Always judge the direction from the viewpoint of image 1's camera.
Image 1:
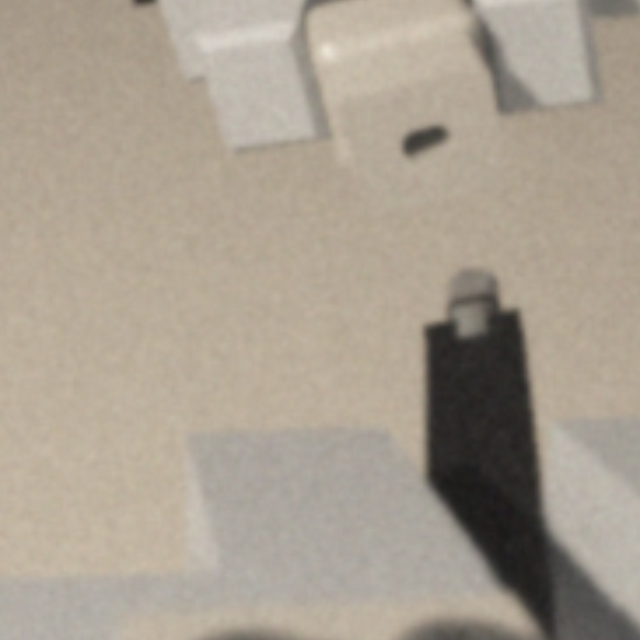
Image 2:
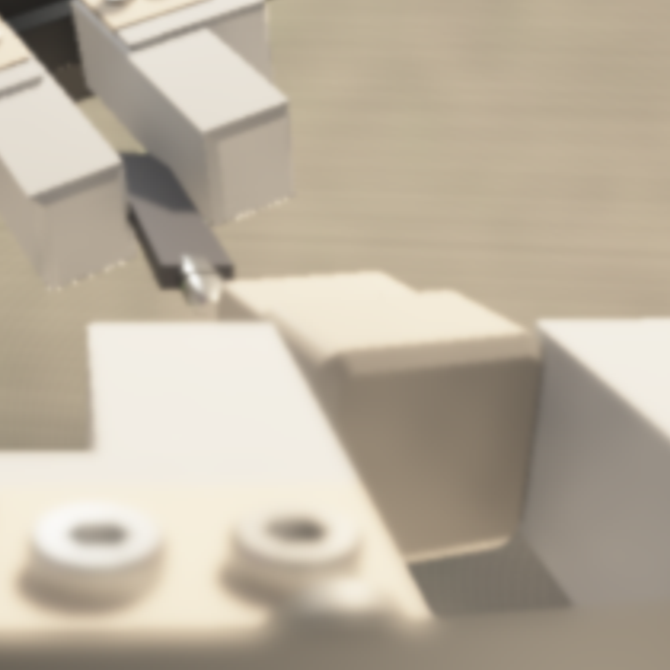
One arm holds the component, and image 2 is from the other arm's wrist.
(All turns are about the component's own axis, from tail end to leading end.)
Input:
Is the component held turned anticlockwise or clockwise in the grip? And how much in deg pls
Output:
Anticlockwise, 18°

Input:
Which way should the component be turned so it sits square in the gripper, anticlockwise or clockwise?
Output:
Clockwise

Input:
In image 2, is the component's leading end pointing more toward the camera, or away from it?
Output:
Toward
